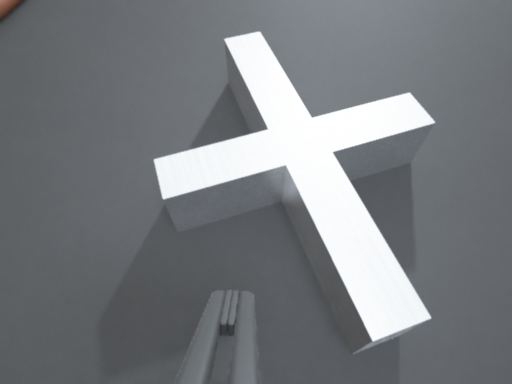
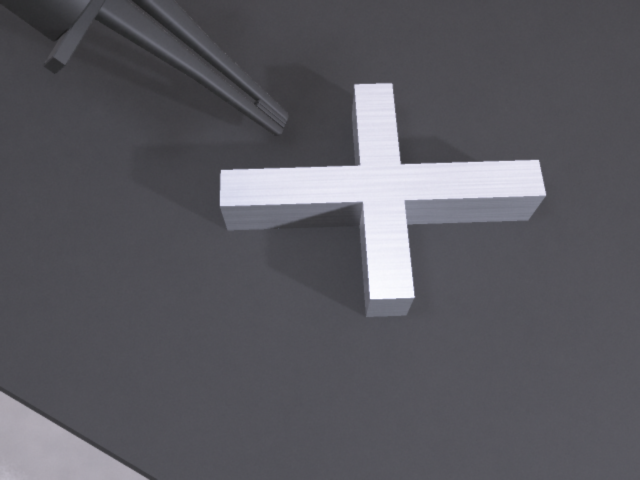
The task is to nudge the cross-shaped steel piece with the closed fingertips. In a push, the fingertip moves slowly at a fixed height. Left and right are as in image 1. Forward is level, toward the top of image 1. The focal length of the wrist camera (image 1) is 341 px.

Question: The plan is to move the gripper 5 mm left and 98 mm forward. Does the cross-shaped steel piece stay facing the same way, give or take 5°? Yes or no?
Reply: No
